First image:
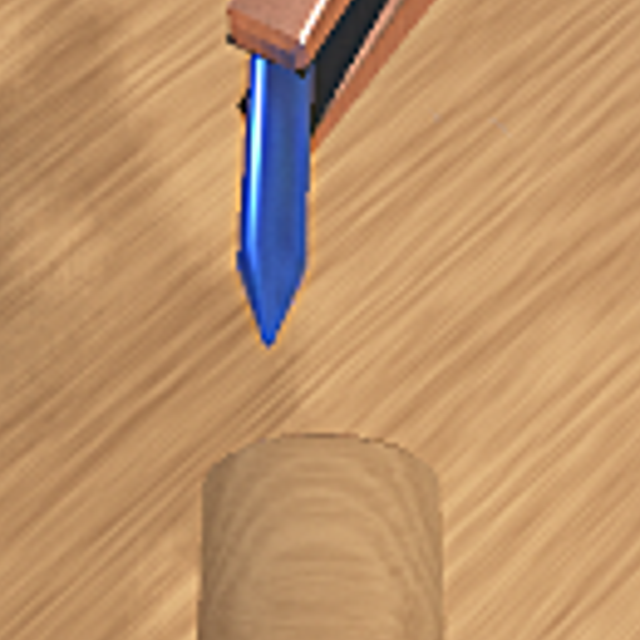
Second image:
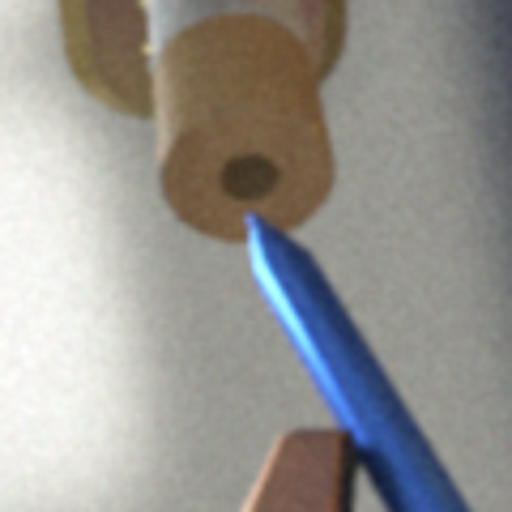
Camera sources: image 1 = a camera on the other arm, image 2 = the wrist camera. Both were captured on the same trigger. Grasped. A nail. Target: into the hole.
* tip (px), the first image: (268, 342)
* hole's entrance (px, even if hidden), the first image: (322, 485)
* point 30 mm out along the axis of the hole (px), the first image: (325, 155)
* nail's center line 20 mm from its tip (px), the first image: (276, 173)
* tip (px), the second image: (254, 217)
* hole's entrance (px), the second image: (249, 177)
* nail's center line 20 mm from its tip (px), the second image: (332, 349)
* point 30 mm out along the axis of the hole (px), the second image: (279, 379)
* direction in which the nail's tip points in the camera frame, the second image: [-0.46, -0.54, 0.71]
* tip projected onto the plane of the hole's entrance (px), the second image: (243, 144)
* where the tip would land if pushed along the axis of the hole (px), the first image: (264, 483)
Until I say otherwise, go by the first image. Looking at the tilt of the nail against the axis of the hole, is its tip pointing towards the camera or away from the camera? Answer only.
towards
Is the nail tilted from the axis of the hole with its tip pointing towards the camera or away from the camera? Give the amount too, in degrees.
towards, 14°
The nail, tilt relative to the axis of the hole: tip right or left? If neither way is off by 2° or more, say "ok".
ok
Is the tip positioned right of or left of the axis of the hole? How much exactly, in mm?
left, 4.3 mm
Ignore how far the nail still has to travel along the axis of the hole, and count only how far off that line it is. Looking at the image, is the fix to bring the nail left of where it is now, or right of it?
The fix is to bring it right.
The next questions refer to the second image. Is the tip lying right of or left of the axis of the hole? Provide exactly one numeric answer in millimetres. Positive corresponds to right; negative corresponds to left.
-0.1
